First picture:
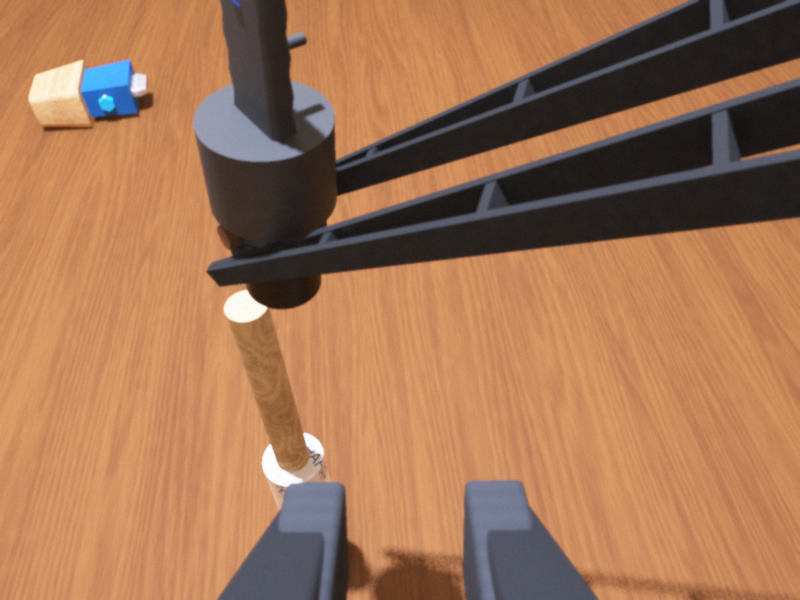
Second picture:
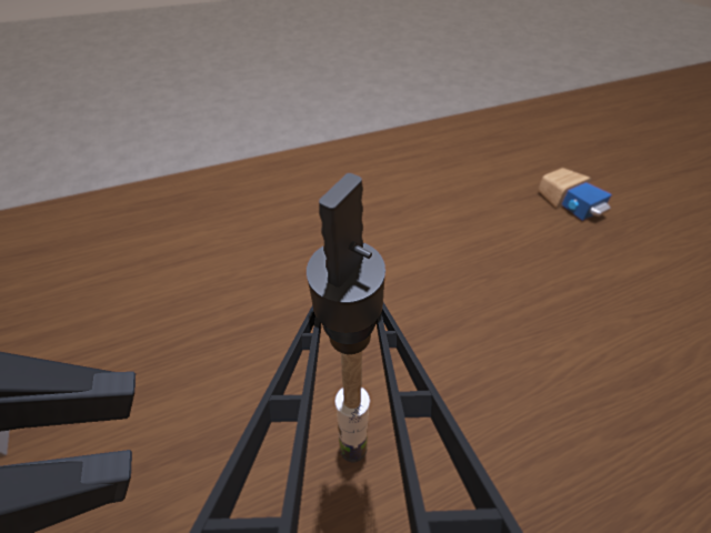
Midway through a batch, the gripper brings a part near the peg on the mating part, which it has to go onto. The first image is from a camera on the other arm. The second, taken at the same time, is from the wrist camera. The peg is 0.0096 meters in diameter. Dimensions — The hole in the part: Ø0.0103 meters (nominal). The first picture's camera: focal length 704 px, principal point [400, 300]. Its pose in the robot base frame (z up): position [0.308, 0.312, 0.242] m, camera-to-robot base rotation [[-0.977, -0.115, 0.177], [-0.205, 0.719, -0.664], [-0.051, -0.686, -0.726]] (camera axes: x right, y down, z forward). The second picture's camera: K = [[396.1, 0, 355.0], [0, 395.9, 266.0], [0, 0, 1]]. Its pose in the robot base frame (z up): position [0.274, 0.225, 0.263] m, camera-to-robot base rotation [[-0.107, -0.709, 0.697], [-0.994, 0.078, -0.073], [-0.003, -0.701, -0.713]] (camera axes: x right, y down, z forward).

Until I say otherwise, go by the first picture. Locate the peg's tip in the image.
[246, 305]
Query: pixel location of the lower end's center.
[283, 281]
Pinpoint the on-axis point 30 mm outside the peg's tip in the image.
[212, 198]
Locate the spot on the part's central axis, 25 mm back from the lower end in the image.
[273, 187]
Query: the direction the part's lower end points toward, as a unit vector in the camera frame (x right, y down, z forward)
[-0.05, 0.65, 0.76]
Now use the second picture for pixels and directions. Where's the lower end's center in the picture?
[350, 335]
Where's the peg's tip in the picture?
[351, 327]
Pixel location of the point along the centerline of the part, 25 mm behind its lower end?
[347, 297]
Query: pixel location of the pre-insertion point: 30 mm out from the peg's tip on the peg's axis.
[350, 277]
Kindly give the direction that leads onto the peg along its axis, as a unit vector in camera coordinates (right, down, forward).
[0.00, 0.70, 0.71]
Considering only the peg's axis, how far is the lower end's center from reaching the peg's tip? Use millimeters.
10.7 mm
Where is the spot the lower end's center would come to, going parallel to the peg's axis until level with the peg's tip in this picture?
[350, 351]
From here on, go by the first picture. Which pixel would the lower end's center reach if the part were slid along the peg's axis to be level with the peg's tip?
[292, 316]
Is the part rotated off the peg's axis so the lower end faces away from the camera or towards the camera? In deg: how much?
4.5 degrees away
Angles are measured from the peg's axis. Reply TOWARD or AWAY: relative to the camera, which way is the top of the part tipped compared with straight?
TOWARD
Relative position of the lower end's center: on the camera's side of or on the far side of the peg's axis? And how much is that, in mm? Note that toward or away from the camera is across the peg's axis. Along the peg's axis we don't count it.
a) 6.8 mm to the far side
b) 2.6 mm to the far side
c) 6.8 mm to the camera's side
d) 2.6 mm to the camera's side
c
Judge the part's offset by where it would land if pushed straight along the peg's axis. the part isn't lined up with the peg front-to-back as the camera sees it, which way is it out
forward, toward the camera
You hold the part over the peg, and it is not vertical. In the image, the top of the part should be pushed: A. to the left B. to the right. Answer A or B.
A
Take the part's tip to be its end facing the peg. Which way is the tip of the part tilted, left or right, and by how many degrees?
Left, 4.4 degrees
